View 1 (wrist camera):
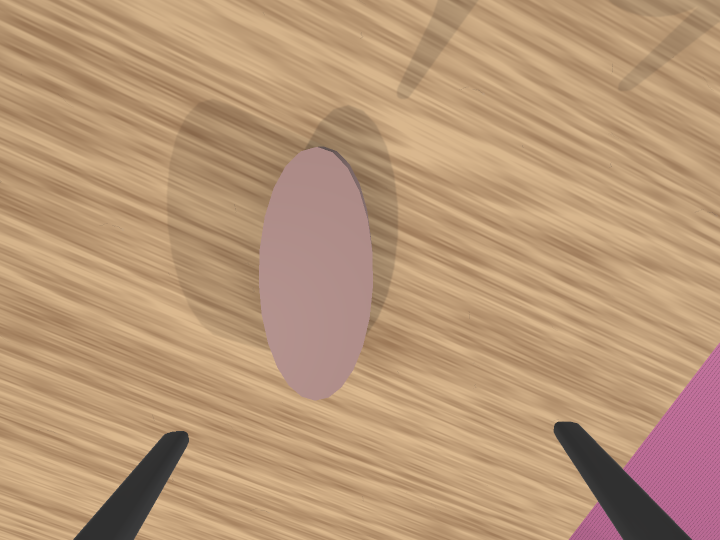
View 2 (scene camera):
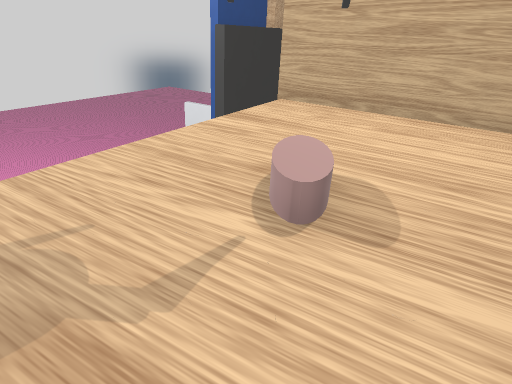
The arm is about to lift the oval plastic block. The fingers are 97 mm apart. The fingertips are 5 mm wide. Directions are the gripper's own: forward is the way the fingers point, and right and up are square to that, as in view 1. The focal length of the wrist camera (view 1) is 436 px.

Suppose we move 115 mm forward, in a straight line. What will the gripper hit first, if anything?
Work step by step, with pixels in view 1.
Path of the gripper's tip: (370, 433) to (366, 292)
Height above the table: 184 mm to 69 mm
Nothing is in the way.
Answer: Nothing

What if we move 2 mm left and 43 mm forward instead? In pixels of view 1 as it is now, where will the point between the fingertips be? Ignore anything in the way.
(362, 357)
